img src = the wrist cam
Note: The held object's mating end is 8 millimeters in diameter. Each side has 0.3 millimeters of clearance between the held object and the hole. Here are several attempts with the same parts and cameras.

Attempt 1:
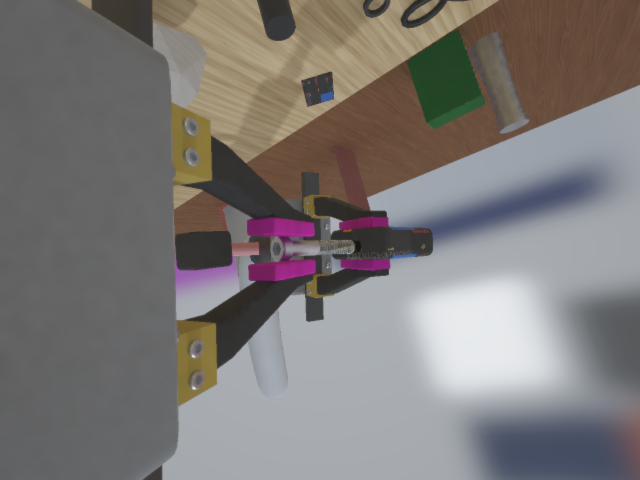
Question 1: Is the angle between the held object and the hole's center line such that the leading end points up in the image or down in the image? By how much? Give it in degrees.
0 degrees
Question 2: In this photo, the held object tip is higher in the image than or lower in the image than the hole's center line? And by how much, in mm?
0.0 mm
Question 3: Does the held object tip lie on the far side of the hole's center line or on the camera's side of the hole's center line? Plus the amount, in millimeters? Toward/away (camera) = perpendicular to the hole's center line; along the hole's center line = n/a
0.0 mm
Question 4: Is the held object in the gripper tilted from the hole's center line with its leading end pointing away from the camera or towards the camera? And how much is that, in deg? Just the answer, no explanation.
0 degrees

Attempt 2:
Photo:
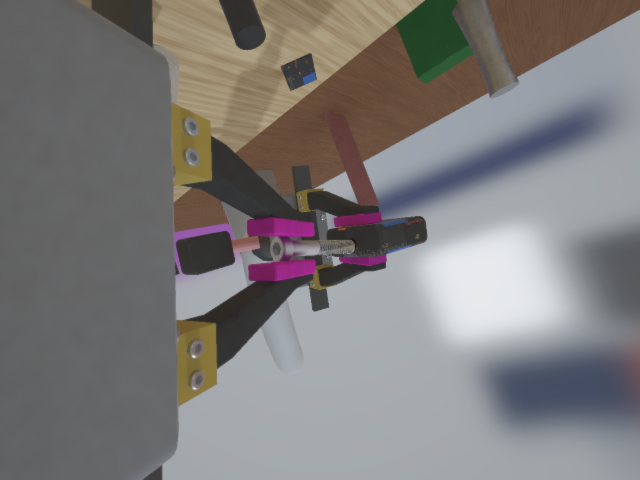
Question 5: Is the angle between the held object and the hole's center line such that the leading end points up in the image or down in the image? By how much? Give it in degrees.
8 degrees down
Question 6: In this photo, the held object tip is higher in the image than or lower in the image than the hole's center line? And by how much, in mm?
1.1 mm lower
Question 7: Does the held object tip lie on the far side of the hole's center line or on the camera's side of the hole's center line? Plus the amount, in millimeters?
4.8 mm to the camera's side
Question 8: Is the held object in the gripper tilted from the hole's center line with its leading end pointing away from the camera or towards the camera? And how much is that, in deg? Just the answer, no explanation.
2 degrees away

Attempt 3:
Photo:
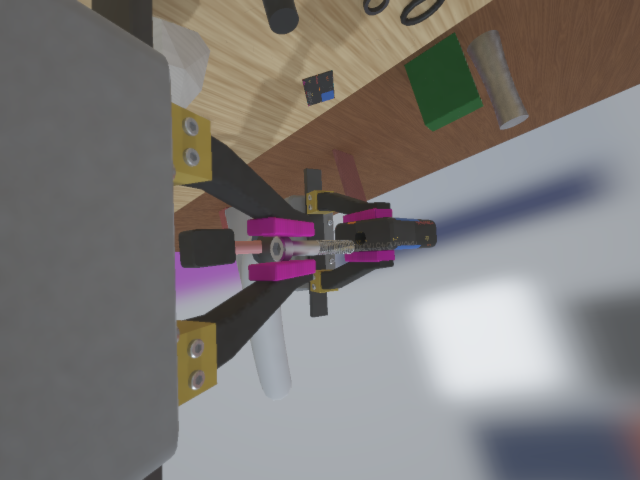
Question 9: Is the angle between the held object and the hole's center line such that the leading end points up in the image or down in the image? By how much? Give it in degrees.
0 degrees
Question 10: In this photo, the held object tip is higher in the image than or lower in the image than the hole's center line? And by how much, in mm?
5.0 mm lower
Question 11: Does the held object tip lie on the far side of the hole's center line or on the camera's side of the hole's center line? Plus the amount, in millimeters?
1.3 mm to the far side
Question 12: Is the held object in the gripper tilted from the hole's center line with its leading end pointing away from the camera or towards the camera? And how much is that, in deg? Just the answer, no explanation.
0 degrees
